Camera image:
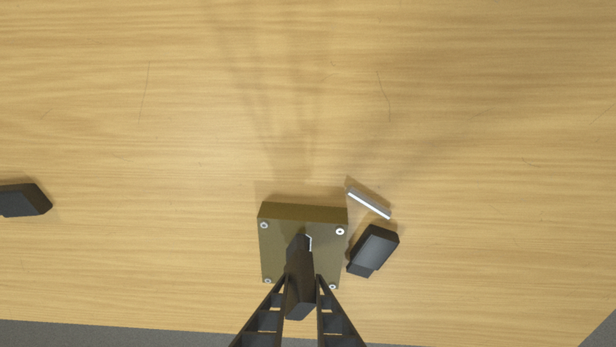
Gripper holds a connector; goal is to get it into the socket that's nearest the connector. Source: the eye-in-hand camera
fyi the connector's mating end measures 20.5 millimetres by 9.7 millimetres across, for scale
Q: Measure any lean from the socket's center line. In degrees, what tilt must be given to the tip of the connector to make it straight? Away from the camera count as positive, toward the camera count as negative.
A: +7°

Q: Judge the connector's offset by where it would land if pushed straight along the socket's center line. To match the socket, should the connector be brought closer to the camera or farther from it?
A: Farther

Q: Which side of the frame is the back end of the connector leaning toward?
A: Right

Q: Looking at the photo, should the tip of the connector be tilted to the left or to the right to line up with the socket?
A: To the right.

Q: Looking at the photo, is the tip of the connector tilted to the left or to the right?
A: To the left.

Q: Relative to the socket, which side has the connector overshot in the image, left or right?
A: Left

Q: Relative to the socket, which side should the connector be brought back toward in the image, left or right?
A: Right

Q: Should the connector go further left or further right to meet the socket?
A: right

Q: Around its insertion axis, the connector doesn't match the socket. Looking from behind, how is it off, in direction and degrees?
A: Clockwise by 22°

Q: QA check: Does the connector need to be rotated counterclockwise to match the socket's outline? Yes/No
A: Yes
